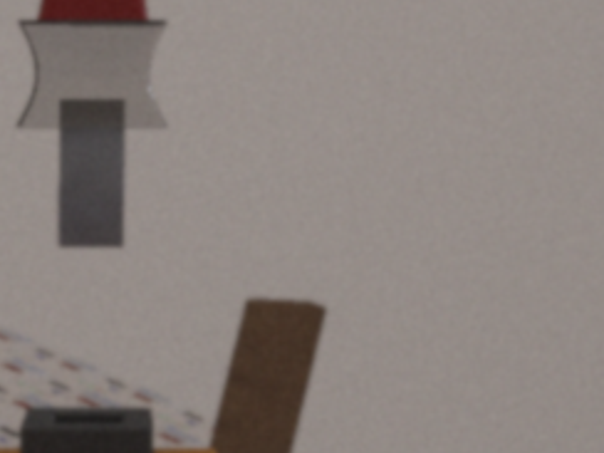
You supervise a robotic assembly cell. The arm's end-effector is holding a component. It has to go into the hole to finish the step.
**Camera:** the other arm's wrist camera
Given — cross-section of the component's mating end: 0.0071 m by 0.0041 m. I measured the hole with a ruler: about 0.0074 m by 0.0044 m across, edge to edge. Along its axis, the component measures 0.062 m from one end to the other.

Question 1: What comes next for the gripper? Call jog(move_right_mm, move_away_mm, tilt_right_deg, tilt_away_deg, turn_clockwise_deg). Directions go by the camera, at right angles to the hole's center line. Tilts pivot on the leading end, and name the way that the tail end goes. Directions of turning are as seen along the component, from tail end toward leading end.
jog(-0.1, 0.0, 0, 0, 0)
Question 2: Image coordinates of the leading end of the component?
(91, 246)
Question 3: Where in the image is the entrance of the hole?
(88, 418)
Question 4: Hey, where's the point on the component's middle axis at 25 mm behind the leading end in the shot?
(93, 17)
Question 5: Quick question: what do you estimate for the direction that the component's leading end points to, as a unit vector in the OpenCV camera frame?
[0.00, 0.99, -0.14]
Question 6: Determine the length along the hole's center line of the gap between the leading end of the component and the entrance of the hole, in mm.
18.1 mm
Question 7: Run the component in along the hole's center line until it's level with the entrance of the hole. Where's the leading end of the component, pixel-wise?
(89, 418)
